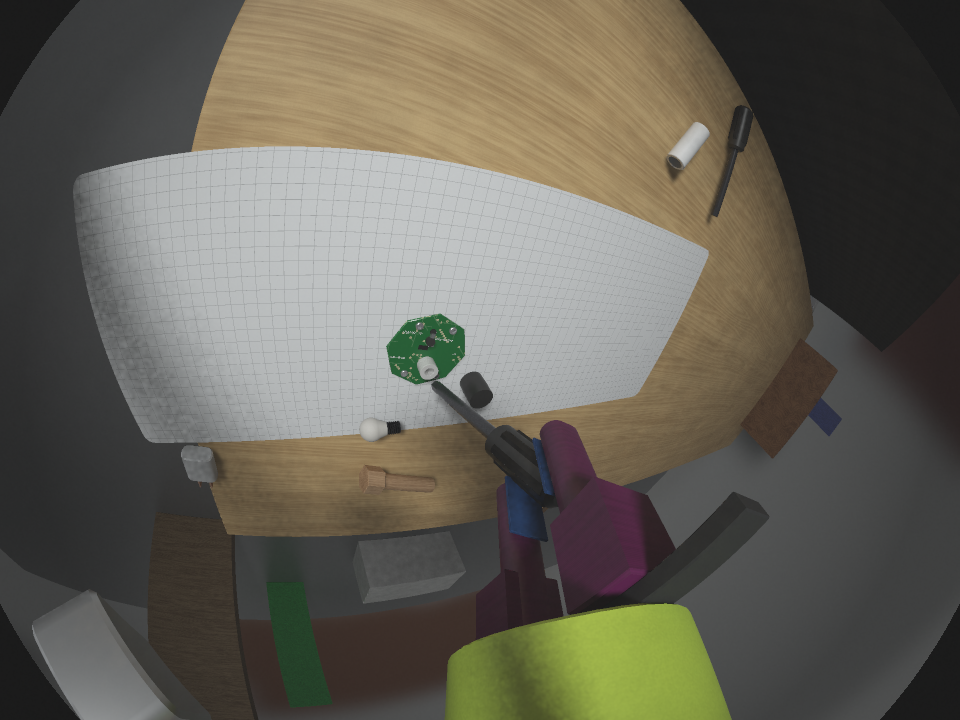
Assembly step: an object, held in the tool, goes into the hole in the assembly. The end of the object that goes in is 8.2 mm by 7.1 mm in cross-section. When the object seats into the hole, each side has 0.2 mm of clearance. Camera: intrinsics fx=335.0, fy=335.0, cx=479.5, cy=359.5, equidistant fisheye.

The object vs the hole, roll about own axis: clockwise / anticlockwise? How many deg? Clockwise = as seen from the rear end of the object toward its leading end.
Unclear from this view: probably between 14° clockwise and 16° anticlockwise. I'd look again from closer, or from another side.
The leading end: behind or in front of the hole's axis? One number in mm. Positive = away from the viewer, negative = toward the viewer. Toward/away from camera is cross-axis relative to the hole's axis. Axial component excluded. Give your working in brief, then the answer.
Leading end at (435, 385), hole at (429, 372)
Gap along the axis ≈ 13.5 mm
Pushed straight in, it lands at (430, 374)
Its miss has a component of 2.1 px away from the viewer
Scale that way ≈ 0.96 px/mm
Offset = 2.1 / 0.96 = 2.2 mm
Answer: 2.2
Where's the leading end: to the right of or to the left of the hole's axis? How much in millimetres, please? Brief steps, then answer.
Leading end at (435, 385), hole at (429, 372)
Gap along the axis ≈ 13.5 mm
Pushed straight in, it lands at (430, 374)
Its miss has a component of 0.6 px to the right
Scale that way ≈ 1.29 px/mm
Offset = 0.6 / 1.29 = 0.5 mm
Answer: Right, 0.5 mm
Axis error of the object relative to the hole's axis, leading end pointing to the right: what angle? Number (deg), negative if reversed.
-13
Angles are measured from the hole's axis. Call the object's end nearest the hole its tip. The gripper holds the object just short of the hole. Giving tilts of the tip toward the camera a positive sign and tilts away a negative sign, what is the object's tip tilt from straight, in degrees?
-14°
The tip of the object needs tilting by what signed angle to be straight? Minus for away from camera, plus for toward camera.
+14°
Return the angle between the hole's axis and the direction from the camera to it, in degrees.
42°
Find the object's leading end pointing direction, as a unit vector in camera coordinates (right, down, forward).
[-0.51, -0.29, 0.81]
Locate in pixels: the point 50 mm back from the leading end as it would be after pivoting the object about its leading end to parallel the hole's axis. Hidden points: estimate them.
(458, 434)
